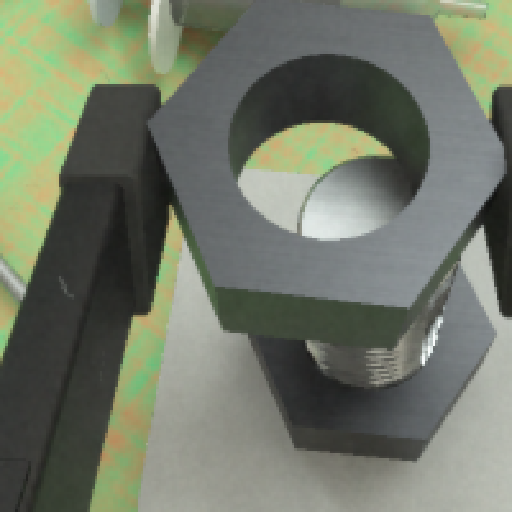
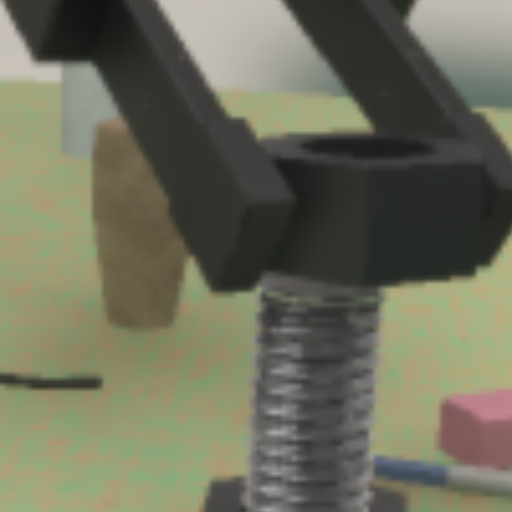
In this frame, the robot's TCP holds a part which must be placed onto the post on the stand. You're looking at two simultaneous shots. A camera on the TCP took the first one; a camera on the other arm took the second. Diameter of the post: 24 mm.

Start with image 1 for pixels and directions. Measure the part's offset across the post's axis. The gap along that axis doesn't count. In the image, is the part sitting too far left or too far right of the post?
Left

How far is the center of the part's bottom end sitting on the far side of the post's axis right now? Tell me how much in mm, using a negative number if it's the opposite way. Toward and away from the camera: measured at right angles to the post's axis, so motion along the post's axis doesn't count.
1.6

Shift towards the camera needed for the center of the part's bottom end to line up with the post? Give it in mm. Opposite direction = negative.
1.6

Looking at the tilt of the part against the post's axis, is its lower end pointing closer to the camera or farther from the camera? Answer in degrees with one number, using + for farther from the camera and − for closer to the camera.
1

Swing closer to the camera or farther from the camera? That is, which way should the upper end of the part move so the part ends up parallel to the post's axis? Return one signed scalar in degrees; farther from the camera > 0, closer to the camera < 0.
1
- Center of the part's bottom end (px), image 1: (323, 203)
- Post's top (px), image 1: (380, 227)
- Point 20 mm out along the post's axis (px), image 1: (387, 168)
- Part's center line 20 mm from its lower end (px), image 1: (329, 144)
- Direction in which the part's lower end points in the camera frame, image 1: [-0.03, 0.44, 0.90]
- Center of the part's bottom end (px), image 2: (365, 259)
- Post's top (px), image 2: (321, 280)
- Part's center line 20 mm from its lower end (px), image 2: (368, 149)
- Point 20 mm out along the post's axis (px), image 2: (328, 170)
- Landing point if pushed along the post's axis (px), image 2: (363, 279)
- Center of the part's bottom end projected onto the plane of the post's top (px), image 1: (323, 213)

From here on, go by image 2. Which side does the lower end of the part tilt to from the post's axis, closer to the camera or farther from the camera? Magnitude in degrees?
0°
